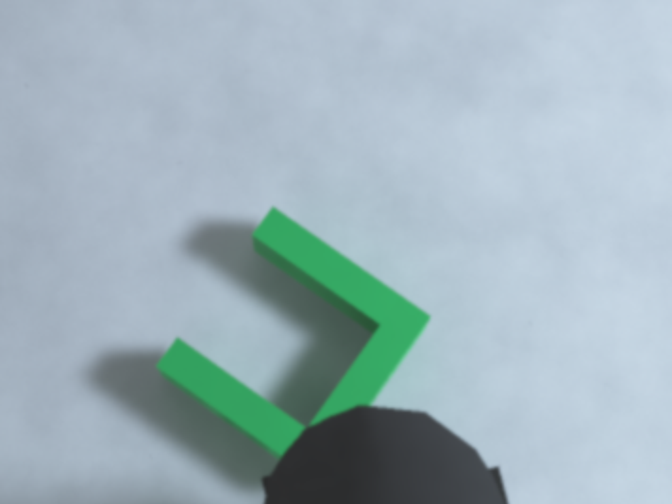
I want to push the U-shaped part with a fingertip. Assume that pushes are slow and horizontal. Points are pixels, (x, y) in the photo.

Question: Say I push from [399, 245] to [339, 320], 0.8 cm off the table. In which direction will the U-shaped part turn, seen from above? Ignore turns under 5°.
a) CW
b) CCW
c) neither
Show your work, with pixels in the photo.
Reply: In the photo, it goes mostly down.
The center of mass is at [309, 358].
The push's line passes through the center of mass.
Pushing down, through the center of mass, slides it with almost no turn.
Answer: c
